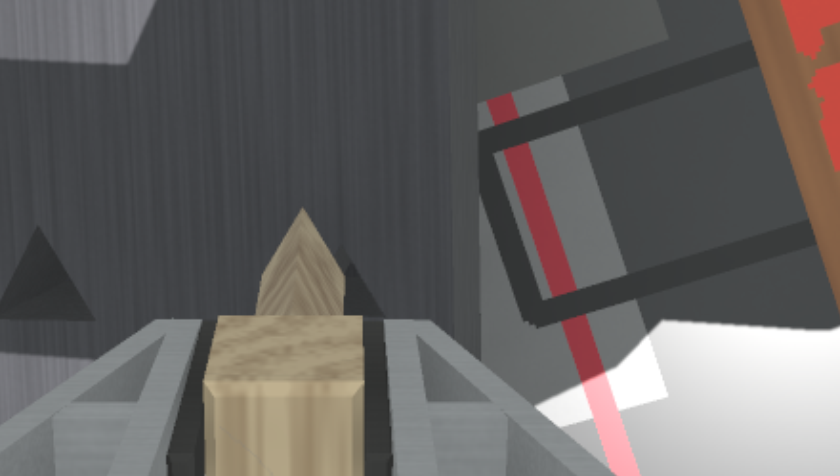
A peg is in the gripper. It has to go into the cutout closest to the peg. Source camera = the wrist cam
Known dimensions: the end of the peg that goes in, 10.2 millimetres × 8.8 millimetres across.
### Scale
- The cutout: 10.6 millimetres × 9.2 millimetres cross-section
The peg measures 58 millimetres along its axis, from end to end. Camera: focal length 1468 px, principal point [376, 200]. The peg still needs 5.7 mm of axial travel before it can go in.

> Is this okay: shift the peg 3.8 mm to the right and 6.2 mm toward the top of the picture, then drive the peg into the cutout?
Not yet. That move goes the wrong way. Swing the peg's tail end 11° to the left and 8° toward the top of the picture, pivoting on its tip. Twist it 3° anticlockwise, as seen from its tail end. Shift the peg 3.8 mm to the right and 6.2 mm toward the bottom of the picture. Then guide it straight in.
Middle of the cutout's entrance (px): [342, 292]
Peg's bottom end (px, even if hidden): [303, 251]
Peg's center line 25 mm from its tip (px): [296, 323]
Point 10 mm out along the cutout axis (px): [325, 309]
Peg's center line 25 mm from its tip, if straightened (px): [250, 292]
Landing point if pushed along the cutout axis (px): [313, 243]
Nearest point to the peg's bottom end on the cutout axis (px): [333, 301]
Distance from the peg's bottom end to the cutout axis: 7.2 mm
